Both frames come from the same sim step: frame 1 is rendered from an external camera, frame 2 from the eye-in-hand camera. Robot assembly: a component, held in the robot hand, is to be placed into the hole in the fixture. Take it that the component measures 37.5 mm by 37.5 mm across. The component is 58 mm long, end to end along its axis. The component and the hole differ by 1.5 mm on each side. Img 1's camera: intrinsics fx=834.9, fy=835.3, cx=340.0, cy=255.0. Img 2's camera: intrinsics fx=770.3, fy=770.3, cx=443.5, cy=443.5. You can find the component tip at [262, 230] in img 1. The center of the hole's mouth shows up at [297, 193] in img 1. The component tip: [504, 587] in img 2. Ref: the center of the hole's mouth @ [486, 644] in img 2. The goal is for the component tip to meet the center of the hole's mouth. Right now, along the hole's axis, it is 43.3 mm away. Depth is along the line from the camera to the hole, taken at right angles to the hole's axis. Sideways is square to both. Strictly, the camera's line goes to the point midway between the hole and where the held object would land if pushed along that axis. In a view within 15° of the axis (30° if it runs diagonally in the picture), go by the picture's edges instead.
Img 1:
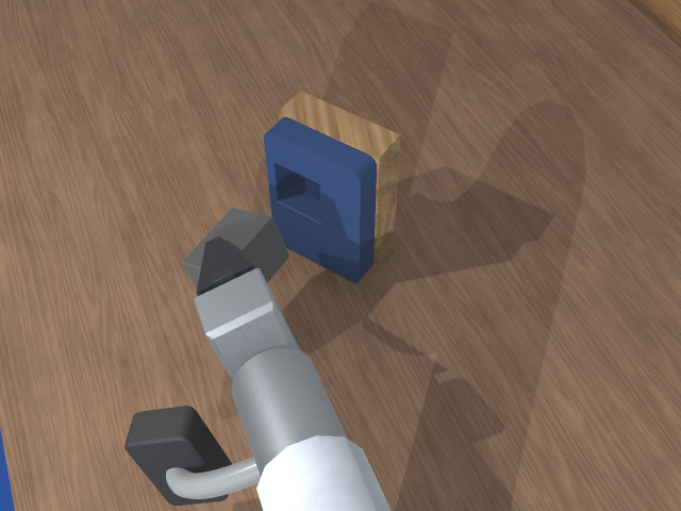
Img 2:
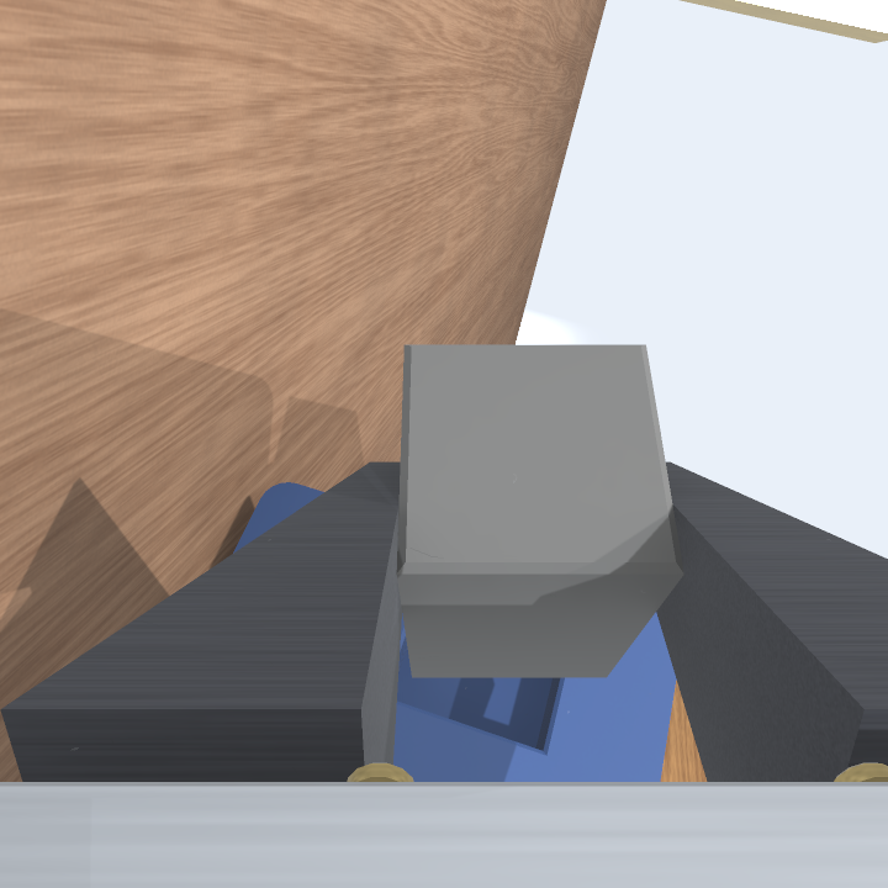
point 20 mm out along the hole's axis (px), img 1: [280, 210]
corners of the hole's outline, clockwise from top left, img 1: [273, 162], [319, 185], [320, 223], [277, 201]
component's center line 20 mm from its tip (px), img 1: [245, 250]
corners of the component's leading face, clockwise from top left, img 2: [421, 510], [582, 510], [598, 673], [418, 673]
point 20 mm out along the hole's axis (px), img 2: [494, 618]
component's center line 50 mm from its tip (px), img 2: [527, 472]
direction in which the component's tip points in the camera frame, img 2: [0.00, 0.50, 0.86]
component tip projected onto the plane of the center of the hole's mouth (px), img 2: [484, 648]
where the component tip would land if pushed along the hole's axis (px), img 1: [298, 194]

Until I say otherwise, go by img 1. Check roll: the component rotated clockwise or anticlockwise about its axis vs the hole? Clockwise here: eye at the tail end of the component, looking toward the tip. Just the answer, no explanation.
anticlockwise

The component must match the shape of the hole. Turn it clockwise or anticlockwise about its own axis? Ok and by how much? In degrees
clockwise, 17.7°

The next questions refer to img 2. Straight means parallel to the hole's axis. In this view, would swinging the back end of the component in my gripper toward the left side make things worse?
Yes

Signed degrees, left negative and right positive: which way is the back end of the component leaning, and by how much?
-2.4°
